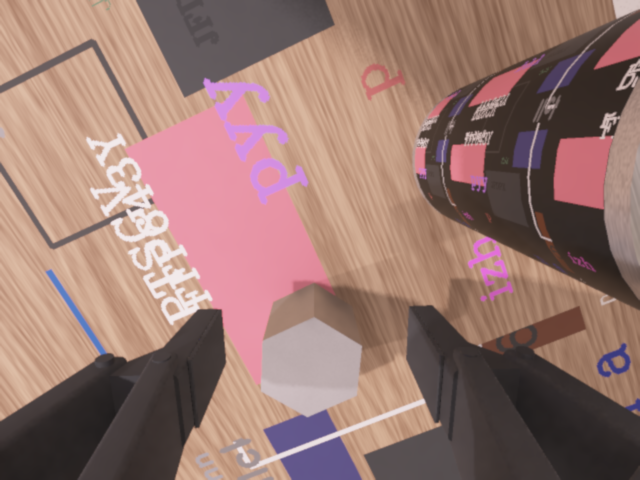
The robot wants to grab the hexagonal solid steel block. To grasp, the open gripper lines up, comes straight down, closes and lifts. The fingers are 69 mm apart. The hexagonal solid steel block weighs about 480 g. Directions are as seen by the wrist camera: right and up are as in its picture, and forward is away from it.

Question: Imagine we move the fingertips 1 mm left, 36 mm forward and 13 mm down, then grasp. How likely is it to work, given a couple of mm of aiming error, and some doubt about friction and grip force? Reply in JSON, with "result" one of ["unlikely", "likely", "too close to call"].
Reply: {"result": "likely"}
